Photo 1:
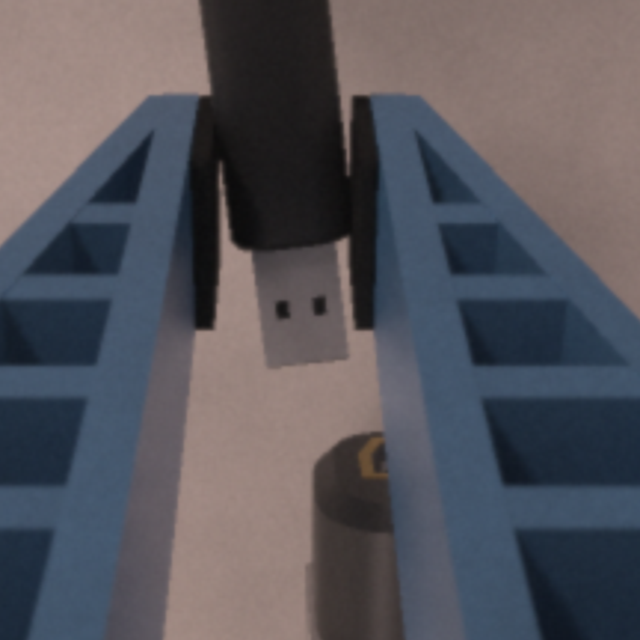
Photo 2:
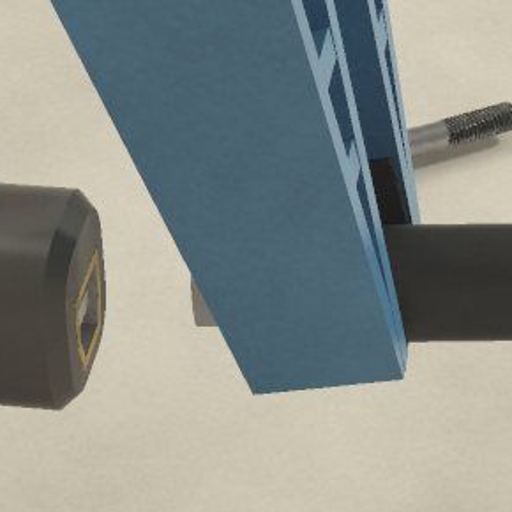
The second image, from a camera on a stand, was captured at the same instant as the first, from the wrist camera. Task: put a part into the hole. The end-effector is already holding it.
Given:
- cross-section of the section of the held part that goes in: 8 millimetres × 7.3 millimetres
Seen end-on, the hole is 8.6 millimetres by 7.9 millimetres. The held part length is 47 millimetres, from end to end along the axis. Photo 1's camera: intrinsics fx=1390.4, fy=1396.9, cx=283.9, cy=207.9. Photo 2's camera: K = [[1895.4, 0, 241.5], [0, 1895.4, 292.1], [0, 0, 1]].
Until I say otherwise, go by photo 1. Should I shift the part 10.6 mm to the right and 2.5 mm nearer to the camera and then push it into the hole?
Not yet. Swing the part's tail end 6 deg to the right and 2 deg further from the camera, pivoting on its tip. Then make that move, and push it straight in.
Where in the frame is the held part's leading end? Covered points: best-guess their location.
(307, 352)
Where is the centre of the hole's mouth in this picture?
(415, 457)
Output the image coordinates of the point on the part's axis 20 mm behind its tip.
(283, 152)
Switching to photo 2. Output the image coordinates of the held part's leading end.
(194, 286)
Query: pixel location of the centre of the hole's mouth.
(89, 312)
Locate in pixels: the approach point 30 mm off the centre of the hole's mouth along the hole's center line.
(362, 334)
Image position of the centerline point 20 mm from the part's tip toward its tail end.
(370, 283)
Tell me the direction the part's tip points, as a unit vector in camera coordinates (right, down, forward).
[-1.00, 0.01, 0.07]
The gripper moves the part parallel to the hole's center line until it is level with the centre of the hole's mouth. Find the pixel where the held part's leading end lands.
(111, 280)
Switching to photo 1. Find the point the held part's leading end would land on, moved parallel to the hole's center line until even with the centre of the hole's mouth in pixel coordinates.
(307, 446)
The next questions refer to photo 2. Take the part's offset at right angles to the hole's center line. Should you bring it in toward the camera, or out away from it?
In toward the camera
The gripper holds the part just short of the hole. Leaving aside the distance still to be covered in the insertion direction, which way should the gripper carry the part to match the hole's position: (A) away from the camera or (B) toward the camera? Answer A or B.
B
